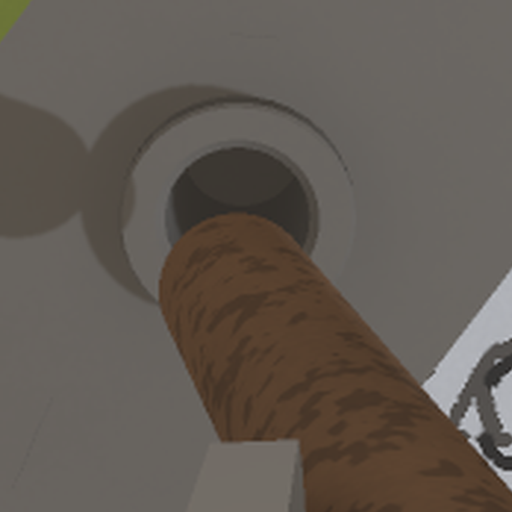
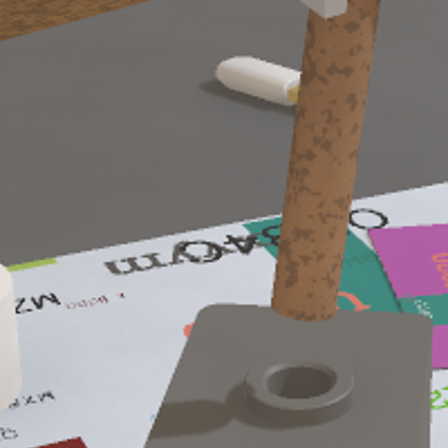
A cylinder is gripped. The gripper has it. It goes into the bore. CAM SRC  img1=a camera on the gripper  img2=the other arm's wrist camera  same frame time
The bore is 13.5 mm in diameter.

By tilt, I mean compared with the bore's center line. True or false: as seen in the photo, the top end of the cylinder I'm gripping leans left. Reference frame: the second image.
False
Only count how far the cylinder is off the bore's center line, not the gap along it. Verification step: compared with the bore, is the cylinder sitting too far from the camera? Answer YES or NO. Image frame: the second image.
NO
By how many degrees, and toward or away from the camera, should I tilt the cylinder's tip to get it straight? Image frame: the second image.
5 degrees, away from the camera.
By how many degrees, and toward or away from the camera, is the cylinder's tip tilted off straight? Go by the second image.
5 degrees, toward the camera.
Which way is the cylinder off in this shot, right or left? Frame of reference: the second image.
It's off to the right.
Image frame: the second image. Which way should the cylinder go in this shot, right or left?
It should go left.
